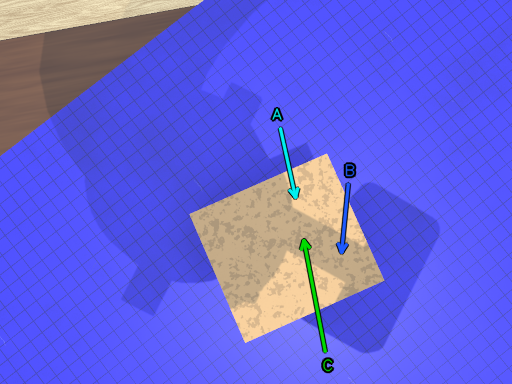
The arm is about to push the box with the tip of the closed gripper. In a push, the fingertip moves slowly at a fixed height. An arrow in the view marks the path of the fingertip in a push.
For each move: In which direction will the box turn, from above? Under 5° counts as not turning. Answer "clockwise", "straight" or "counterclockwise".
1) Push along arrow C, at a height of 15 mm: counterclockwise
